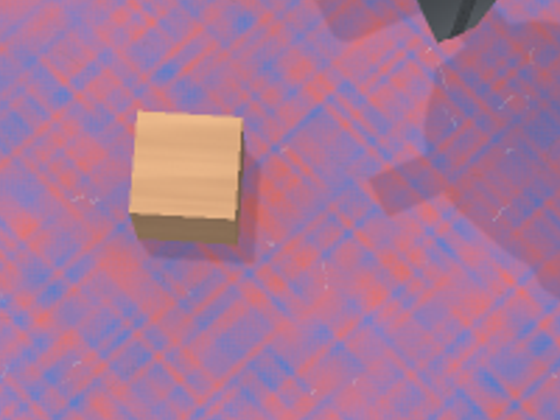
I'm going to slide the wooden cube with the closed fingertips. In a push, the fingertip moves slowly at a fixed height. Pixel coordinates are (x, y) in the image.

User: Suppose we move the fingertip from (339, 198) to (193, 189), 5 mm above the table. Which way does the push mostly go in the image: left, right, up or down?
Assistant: left

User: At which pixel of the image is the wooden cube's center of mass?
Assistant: (188, 179)

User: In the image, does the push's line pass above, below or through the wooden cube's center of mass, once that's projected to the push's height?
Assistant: Through it

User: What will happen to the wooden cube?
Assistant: It slides along with almost no turn.
